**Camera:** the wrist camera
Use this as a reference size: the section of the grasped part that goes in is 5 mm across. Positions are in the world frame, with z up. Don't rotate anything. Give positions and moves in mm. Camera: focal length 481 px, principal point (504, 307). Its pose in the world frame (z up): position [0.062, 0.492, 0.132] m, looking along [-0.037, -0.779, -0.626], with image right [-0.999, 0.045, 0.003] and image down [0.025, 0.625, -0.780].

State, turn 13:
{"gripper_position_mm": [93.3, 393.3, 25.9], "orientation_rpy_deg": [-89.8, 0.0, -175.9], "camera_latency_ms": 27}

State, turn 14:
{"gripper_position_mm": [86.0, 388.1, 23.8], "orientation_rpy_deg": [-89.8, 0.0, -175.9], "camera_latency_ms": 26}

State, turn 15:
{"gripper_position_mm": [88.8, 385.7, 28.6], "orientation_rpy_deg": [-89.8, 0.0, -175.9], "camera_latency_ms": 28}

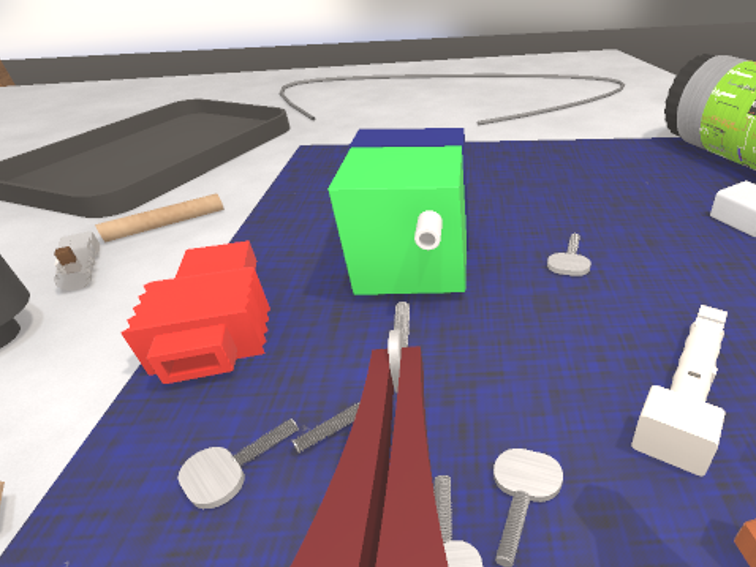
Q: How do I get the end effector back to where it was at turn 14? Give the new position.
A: [86.0, 388.1, 23.8]

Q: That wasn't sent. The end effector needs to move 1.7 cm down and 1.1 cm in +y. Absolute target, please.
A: [88.8, 396.7, 11.6]

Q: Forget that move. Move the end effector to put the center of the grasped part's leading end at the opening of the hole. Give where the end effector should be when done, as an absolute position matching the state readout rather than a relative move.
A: [81.0, 361.8, 41.3]
